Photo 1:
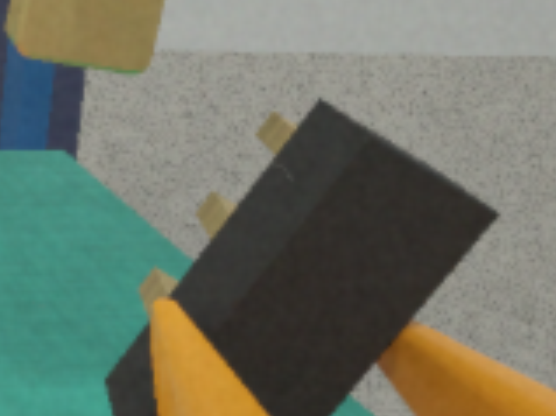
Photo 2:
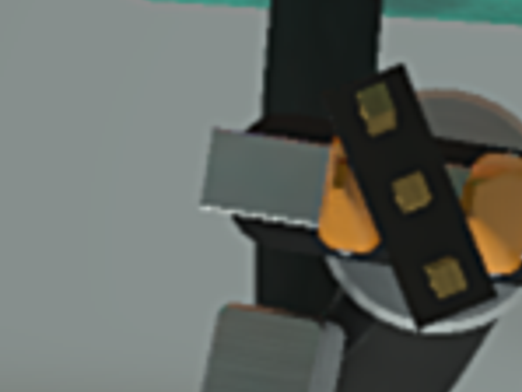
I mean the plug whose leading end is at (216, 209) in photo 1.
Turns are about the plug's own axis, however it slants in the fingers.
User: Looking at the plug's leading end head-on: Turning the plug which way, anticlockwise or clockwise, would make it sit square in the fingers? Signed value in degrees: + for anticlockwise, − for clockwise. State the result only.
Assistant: -31

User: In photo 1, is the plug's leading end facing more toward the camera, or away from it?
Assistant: away

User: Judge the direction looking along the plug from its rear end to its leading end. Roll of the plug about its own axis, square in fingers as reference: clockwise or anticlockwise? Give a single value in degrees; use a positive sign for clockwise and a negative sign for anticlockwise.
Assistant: 31

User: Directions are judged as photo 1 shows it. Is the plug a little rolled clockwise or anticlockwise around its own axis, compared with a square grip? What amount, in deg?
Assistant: clockwise, 31 deg
